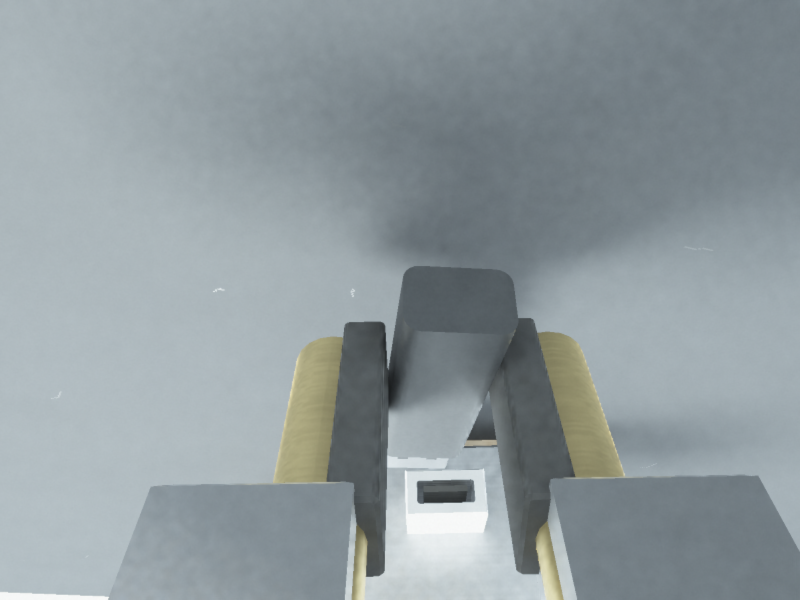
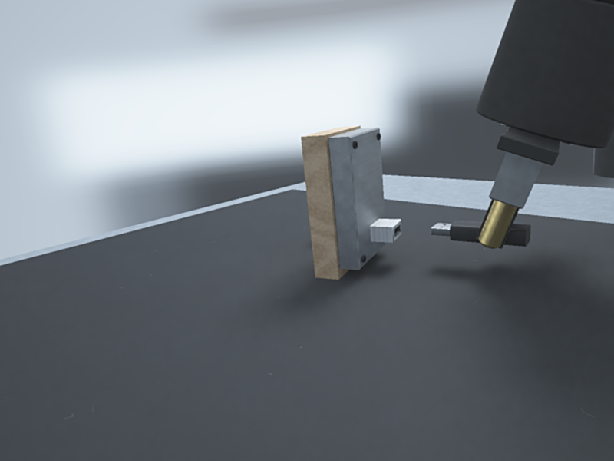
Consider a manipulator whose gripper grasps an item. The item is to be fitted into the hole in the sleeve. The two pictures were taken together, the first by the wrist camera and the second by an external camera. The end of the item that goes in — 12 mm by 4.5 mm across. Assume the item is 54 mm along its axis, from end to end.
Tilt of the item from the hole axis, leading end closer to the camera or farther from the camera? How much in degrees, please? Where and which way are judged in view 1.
1 degree closer
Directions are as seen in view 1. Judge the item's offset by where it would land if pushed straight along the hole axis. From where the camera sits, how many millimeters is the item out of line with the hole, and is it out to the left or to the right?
7 mm, to the left
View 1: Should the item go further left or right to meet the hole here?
right
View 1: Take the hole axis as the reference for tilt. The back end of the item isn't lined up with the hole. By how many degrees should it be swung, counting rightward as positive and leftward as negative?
-7°
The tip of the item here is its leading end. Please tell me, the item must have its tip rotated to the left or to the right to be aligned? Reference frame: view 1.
To the right.
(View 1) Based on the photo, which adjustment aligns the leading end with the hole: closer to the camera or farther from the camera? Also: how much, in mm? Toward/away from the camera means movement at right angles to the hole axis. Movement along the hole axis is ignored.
0 mm
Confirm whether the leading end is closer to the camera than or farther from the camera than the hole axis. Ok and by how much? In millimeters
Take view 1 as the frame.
0 mm
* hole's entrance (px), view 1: [445, 491]
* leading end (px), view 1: [413, 456]
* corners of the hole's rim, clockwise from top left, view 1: [416, 480], [473, 479], [475, 502], [417, 503]
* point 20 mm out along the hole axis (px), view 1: [448, 458]
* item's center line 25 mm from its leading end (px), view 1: [430, 400]
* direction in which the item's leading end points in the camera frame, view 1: [-0.09, 0.56, 0.82]
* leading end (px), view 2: [434, 228]
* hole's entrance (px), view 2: [397, 230]
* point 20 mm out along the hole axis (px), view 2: [429, 231]
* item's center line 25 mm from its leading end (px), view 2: [475, 231]
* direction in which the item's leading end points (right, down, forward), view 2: [-0.82, -0.07, 0.57]
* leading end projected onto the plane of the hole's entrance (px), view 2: [400, 227]
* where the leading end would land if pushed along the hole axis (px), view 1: [415, 492]
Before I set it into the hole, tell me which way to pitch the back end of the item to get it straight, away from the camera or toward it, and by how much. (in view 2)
Away from the camera by 7°
